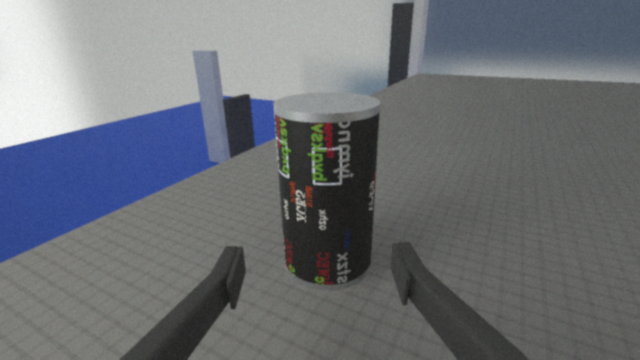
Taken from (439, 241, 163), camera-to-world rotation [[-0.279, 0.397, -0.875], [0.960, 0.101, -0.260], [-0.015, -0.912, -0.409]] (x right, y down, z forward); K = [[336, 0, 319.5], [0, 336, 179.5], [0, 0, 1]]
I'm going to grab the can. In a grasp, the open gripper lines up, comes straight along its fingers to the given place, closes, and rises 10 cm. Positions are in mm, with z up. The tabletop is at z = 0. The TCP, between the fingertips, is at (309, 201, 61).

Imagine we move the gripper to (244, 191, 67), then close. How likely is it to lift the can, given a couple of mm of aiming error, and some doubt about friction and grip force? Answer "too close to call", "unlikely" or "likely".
too close to call
